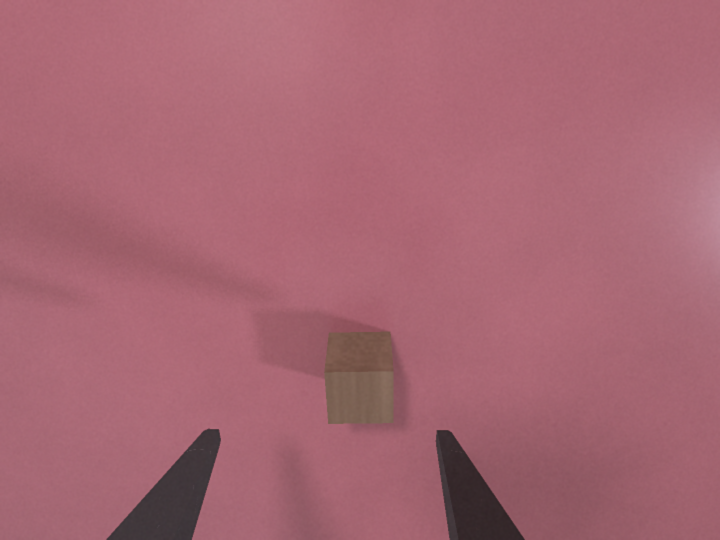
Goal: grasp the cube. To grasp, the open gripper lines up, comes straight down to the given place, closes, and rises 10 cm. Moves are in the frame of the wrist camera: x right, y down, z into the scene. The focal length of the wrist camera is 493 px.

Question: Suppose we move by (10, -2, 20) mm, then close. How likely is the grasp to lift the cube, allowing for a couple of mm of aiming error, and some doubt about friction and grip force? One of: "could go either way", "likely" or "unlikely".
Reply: could go either way
